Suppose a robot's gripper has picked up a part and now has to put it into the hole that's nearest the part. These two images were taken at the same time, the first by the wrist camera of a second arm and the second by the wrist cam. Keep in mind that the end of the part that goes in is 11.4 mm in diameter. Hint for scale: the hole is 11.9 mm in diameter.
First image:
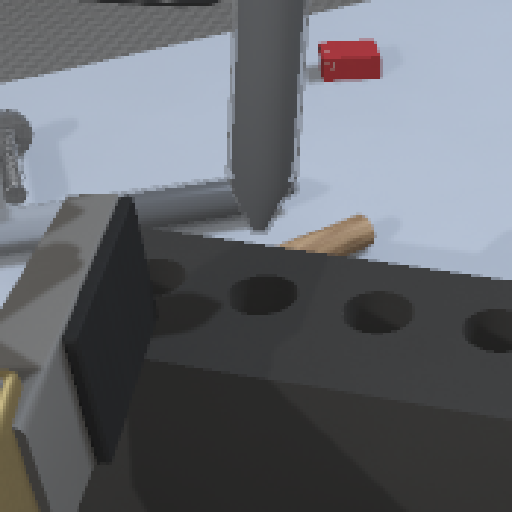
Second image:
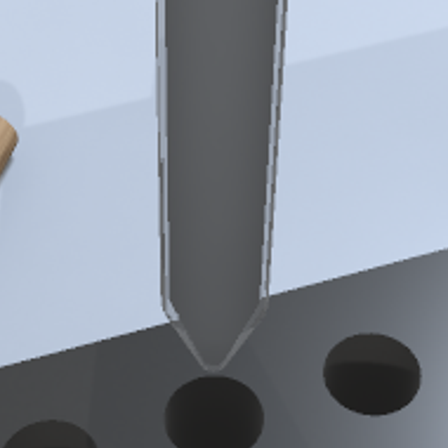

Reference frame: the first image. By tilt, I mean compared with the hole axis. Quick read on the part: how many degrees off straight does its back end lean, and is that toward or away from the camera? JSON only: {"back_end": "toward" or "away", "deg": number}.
{"back_end": "away", "deg": 5.1}

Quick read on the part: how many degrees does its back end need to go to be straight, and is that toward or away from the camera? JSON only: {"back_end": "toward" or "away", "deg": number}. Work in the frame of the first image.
{"back_end": "toward", "deg": 5.1}

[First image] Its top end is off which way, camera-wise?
Away from the camera.

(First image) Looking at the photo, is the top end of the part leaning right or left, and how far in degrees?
Right, 6.3°
